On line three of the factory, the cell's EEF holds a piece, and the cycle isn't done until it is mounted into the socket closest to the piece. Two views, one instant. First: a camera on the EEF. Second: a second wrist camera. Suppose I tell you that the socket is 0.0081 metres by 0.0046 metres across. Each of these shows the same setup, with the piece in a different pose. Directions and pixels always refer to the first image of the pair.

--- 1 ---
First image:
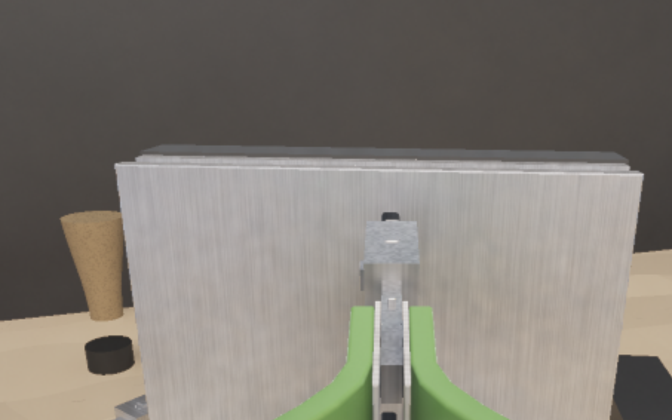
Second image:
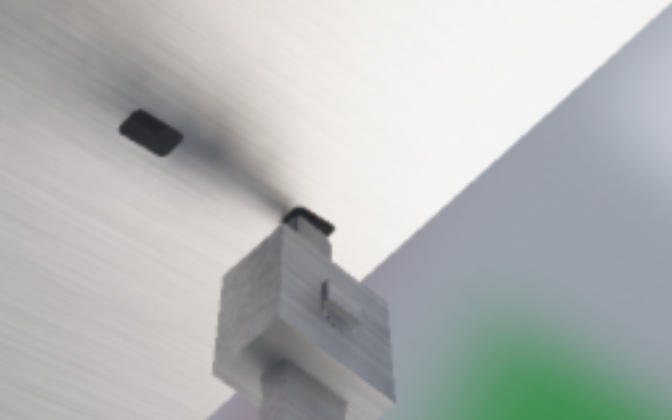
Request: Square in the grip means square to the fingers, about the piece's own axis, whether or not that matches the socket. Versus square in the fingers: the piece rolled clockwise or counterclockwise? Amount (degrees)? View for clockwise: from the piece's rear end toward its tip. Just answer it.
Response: 0°

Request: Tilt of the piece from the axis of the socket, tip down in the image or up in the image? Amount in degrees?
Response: 15° up

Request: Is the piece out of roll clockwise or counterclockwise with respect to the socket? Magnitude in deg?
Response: 0°

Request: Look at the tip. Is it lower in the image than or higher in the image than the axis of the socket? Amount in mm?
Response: 0.2 mm lower
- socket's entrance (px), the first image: (390, 227)
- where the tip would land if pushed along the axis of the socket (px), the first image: (391, 228)

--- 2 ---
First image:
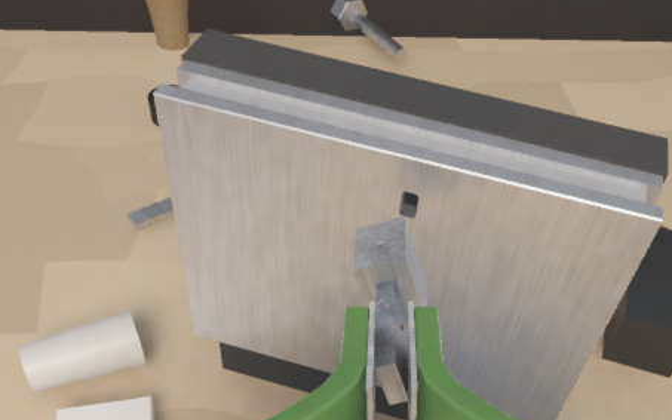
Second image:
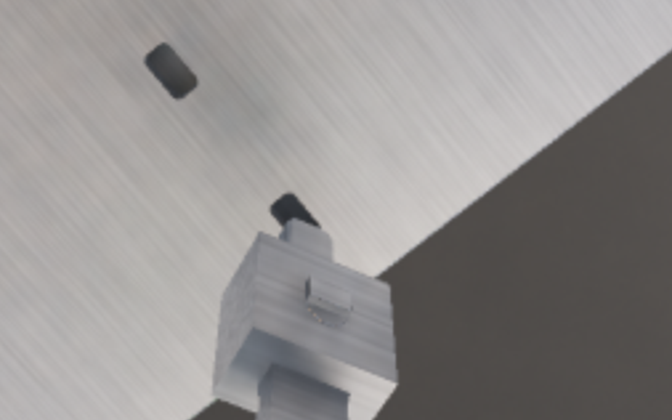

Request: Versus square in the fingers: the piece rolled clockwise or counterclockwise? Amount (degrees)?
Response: 17° counterclockwise

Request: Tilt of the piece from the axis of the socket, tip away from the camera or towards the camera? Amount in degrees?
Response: 16° away

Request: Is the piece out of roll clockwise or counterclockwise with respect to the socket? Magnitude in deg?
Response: 25° counterclockwise
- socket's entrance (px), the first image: (408, 205)
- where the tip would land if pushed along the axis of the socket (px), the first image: (402, 203)

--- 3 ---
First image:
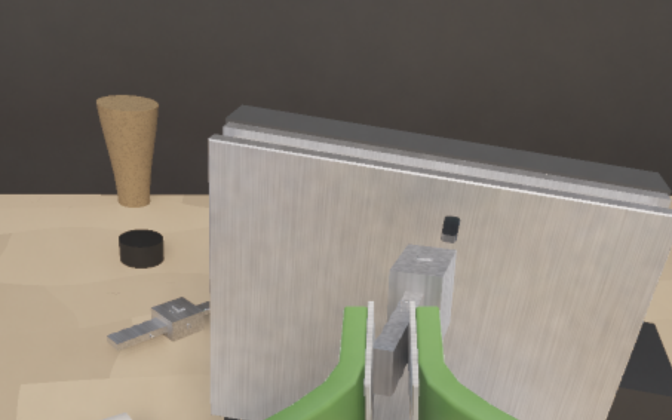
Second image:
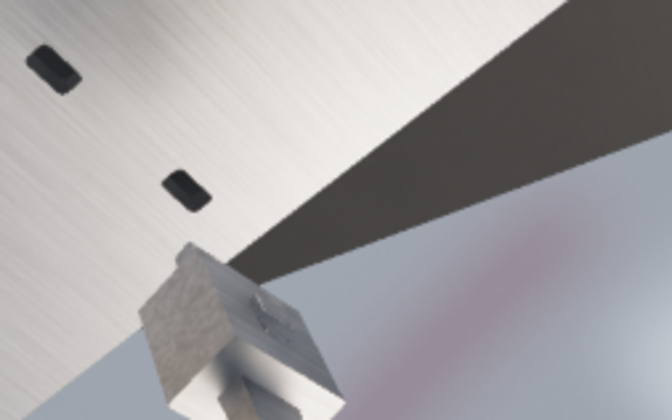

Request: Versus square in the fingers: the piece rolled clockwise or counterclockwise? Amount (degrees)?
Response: 3° clockwise

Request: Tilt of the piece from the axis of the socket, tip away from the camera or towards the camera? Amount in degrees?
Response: 6° away

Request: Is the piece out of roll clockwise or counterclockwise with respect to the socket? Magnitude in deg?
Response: 6° counterclockwise

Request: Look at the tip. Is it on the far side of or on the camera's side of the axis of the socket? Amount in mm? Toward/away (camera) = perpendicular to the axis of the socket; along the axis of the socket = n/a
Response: 1.3 mm to the far side
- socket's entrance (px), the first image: (450, 229)
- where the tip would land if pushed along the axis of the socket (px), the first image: (442, 233)
